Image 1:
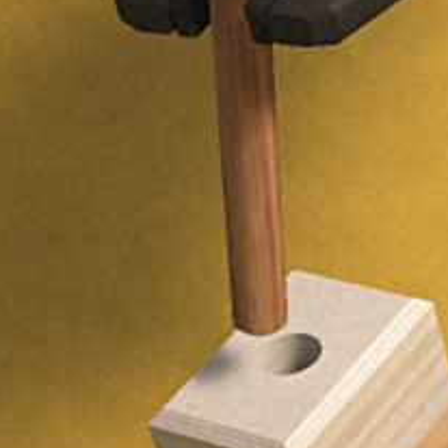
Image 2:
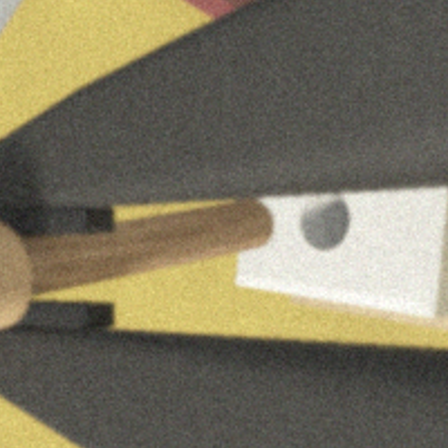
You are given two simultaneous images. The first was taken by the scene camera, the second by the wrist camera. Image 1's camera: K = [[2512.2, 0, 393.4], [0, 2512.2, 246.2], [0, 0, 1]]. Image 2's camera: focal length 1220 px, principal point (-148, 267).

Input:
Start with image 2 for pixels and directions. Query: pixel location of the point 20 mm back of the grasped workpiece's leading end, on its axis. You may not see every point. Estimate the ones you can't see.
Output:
(141, 245)
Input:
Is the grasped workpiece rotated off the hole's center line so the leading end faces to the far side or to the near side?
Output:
far side
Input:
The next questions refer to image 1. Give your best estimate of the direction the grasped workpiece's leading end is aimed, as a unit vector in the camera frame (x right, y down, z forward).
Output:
[0.02, 0.84, 0.55]
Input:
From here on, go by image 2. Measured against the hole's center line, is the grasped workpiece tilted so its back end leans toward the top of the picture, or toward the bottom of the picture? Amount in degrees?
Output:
7 deg down
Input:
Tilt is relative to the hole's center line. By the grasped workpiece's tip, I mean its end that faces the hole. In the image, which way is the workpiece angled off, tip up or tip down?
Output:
Tip up
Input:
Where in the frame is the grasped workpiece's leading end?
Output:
(254, 223)
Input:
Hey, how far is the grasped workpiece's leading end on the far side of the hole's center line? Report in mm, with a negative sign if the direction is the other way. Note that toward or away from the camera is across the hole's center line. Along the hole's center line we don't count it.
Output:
3.6
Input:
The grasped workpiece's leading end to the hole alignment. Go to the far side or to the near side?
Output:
near side
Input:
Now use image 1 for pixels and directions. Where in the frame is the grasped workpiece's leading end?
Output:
(260, 322)
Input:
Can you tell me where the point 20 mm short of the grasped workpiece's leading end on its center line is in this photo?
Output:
(249, 156)
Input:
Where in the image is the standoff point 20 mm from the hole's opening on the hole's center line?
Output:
(245, 202)
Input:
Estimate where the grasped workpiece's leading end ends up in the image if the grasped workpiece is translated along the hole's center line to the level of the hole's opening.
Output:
(276, 376)
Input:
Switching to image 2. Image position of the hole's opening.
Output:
(324, 220)
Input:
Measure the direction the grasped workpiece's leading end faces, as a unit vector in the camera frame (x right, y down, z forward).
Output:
[0.79, -0.14, 0.60]
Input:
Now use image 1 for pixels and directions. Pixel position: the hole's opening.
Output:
(289, 354)
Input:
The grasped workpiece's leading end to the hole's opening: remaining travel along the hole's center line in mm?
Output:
7.3 mm
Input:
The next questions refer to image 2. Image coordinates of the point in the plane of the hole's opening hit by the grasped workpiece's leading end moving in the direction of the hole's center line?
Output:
(298, 224)
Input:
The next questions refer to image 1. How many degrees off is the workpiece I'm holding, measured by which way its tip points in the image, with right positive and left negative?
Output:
-10°
